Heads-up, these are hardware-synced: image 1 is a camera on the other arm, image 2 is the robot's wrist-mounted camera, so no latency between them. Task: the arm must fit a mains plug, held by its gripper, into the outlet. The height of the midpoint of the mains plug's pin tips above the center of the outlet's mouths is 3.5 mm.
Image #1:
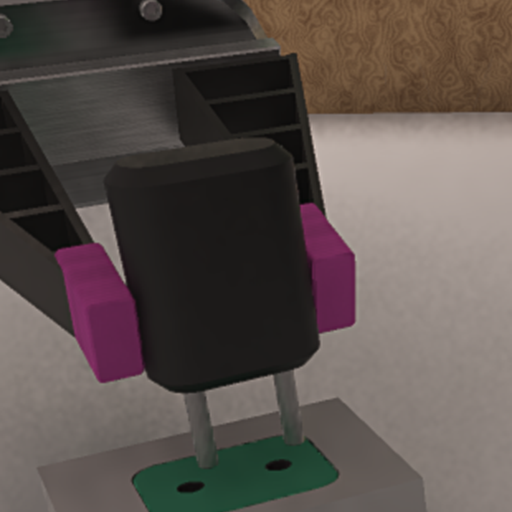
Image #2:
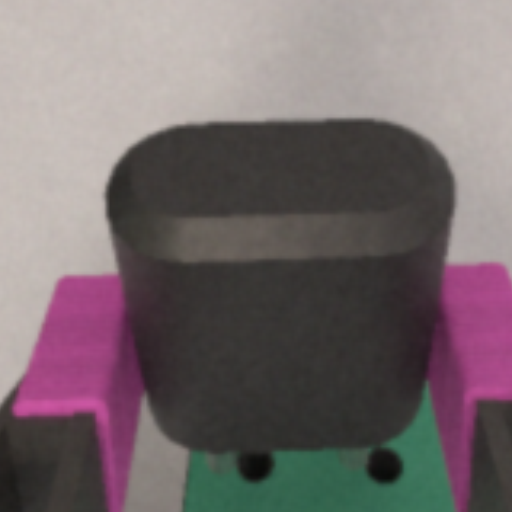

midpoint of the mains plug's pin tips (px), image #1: (252, 454)
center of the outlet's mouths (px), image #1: (235, 476)
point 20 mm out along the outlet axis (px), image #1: (217, 387)
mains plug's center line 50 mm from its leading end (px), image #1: (209, 219)
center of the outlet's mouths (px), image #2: (319, 464)
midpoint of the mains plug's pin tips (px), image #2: (287, 459)
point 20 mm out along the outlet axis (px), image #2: (321, 395)
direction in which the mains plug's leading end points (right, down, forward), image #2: [0.01, 0.76, 0.65]
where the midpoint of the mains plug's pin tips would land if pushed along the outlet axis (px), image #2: (287, 470)
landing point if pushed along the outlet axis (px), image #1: (255, 469)
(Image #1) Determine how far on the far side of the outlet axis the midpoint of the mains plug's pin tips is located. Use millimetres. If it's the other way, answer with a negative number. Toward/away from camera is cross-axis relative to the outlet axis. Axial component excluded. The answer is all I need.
1.8
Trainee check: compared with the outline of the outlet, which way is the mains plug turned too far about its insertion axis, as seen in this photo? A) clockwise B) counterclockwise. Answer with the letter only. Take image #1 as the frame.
B
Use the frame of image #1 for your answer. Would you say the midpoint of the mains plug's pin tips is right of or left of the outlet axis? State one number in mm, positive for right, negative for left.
4.4
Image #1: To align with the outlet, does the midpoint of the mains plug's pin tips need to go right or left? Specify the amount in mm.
left, 4.4 mm
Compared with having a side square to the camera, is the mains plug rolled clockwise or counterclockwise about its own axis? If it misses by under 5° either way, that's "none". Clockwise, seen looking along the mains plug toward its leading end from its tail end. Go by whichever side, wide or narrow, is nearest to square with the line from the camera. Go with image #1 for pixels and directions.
counterclockwise
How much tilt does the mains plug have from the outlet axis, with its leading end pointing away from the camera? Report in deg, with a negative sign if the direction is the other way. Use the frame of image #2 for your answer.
0.0
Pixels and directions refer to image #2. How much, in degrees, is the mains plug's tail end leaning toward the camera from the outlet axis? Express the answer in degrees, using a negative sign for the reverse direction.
0.0
